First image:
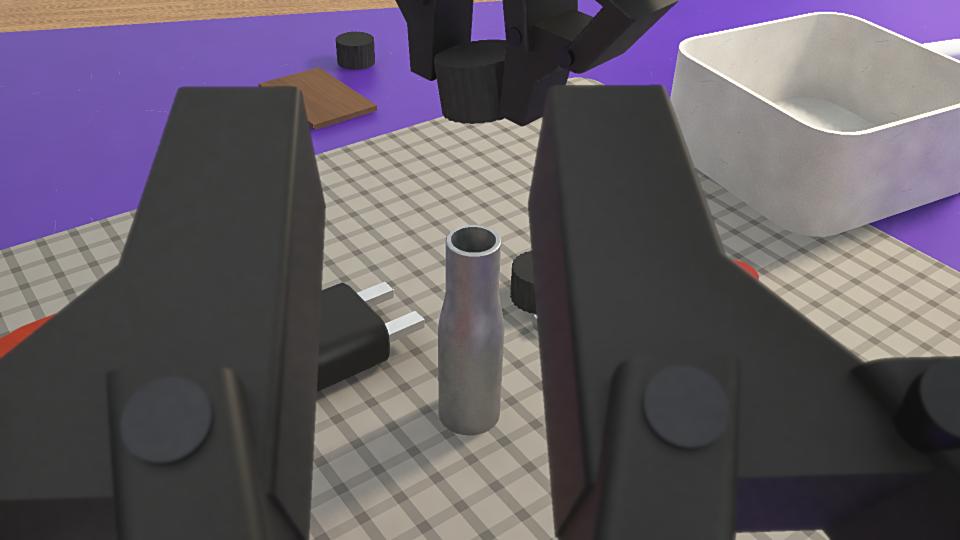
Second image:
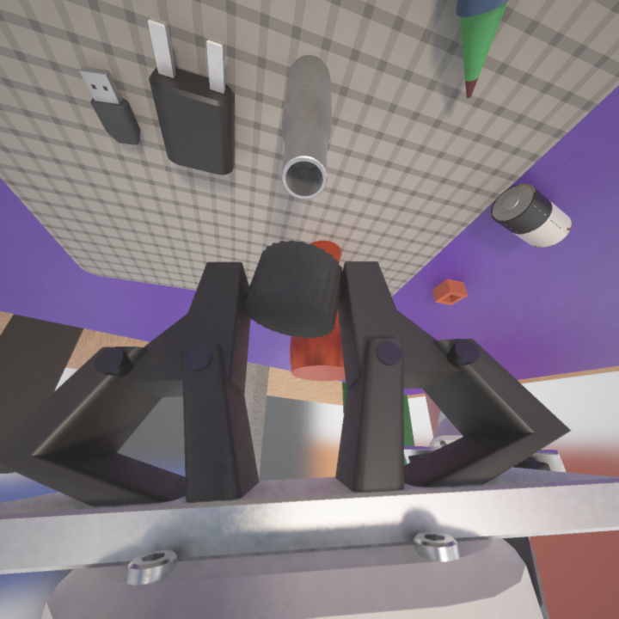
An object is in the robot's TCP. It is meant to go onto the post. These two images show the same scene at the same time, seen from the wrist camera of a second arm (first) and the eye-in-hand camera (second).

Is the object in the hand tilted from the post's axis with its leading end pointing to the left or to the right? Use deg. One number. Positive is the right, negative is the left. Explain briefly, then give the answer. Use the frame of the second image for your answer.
Leading end at (301, 270)
10 mm back along its center line: (293, 301)
If it were straight, that would be at (300, 302)
The difference has a component of 7.0 px to the left
At about 3.86 px/mm, that's 7.0 / 3.86 = 1.8 mm
Its back end leans asin(1.8 / 10) = 10° that way, so its leading end points to the right
Answer: 10
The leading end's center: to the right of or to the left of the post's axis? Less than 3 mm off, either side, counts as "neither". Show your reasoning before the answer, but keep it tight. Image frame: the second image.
Leading end at (301, 270), post at (304, 179)
Gap along the axis ≈ 42.8 mm
Pushed straight on, it lands at (306, 173)
Its miss has a component of 1.5 px to the right
Scale that way ≈ 2.79 px/mm
Offset = 1.5 / 2.79 = 0.5 mm
Answer: neither
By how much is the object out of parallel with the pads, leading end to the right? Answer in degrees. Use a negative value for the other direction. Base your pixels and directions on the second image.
14
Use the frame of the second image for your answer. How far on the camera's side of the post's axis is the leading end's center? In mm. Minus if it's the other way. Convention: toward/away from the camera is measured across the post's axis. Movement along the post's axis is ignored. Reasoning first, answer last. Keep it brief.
The second image: leading end at (301, 270), post at (304, 179)
The first image: leading end at (484, 107), post at (473, 239)
Let g be the gap along the axis, d the offset away from the second image's camera, and s the offset to the right in the second image
s ≈ 0.5 mm
In the second image it looks 22.2 mm out along the axis: 0.57 g + 0.82 d = 22.2
In the first image it looks 36.1 mm out along the axis: 0.82 g - 0.42 d - 0.38 s = 36.1
Solving: g = 42.9 mm, d = -2.7 mm
Answer: 2.7
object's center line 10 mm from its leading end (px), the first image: (479, 72)
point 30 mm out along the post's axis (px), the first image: (475, 151)
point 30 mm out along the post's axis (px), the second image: (301, 242)
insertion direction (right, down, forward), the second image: [0.02, -0.89, 0.46]
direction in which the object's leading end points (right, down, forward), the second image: [0.21, -0.88, 0.43]
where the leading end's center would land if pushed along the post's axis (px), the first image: (480, 236)
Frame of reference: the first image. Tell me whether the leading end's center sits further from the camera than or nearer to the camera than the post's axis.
further
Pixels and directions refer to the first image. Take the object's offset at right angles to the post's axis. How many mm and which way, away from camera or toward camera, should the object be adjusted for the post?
1.6 mm toward the camera.
